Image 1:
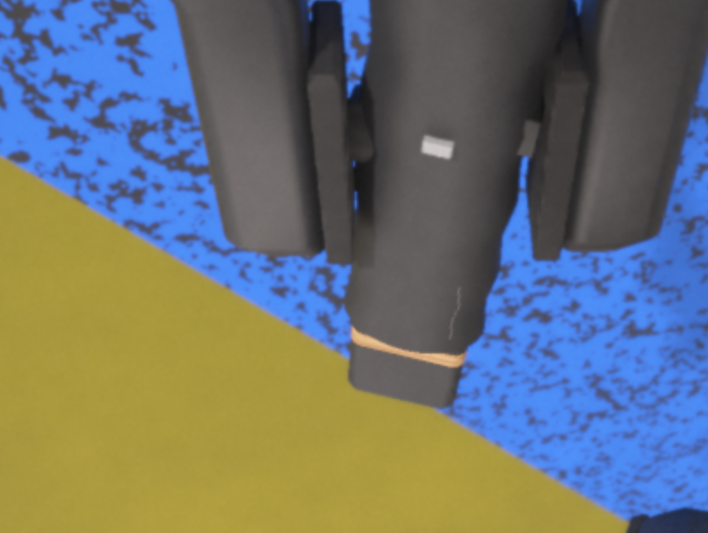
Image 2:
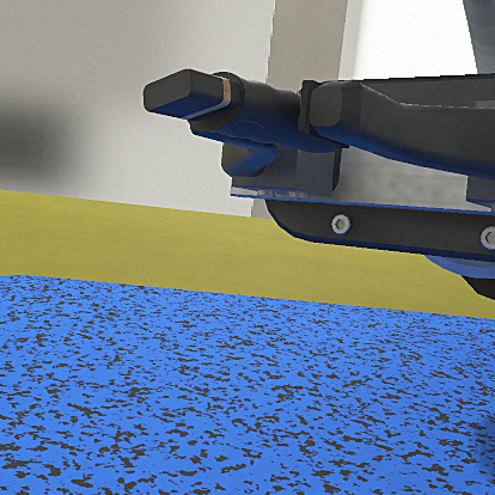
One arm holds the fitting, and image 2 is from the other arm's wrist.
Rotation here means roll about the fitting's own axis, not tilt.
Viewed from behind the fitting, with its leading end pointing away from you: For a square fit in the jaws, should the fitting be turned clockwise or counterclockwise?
Counterclockwise
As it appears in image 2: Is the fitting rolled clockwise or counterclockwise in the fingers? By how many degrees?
Counterclockwise, 12°
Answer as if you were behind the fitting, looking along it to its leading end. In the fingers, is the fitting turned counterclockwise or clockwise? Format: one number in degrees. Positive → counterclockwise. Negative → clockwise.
-12
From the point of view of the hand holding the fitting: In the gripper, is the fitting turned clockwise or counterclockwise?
Clockwise
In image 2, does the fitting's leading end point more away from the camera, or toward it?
Toward
